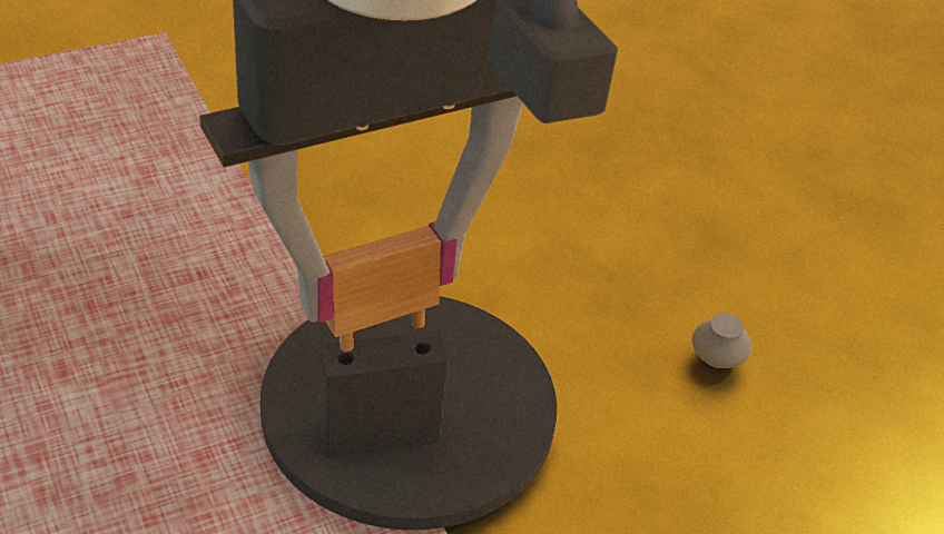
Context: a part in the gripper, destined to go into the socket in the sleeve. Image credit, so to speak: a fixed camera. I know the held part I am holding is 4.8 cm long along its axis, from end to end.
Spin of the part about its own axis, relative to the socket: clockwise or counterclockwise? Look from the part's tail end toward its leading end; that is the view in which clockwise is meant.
Counterclockwise
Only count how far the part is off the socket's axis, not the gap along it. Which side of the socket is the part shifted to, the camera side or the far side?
The far side, 4.7 mm.
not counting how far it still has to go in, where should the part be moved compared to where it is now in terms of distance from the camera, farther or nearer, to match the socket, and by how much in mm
nearer, 4.7 mm
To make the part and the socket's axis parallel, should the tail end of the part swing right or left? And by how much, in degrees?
Right, 3 degrees
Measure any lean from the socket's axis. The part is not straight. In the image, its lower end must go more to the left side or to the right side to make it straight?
left
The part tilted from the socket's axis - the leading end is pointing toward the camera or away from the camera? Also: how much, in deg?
Toward, 3 degrees
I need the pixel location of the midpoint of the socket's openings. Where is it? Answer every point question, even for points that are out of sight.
[384, 352]
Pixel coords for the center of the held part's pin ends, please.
[382, 336]
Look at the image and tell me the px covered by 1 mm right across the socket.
2.4
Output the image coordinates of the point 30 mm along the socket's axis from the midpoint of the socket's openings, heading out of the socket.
[386, 302]
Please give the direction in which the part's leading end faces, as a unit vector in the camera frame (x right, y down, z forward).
[-0.03, 0.77, 0.64]
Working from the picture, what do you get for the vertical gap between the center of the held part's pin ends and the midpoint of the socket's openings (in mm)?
5.3 mm
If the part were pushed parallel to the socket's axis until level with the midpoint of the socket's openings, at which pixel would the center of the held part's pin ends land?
[382, 344]
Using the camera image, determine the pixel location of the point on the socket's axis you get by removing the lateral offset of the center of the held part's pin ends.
[384, 344]
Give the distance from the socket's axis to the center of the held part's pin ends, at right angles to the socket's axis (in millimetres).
4.8 mm
